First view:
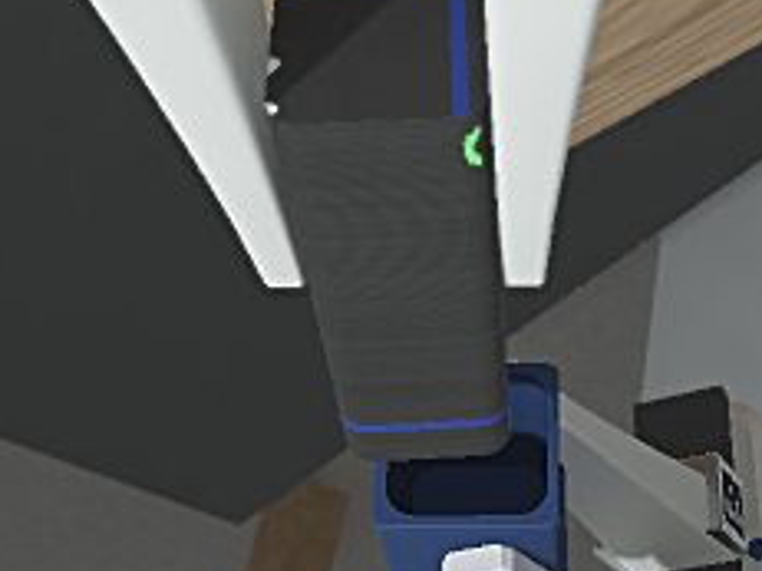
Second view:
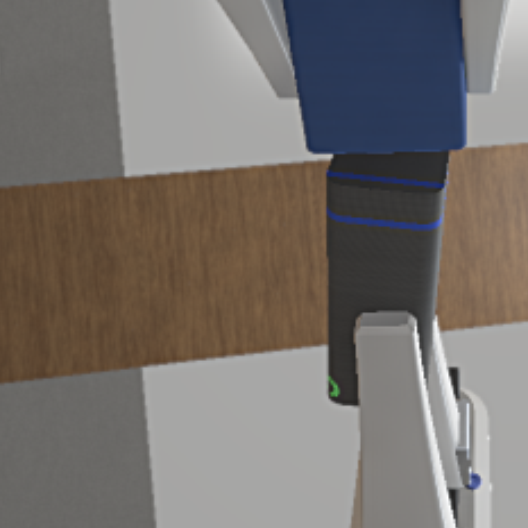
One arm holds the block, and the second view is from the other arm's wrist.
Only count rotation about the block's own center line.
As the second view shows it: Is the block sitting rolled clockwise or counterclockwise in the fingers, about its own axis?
clockwise
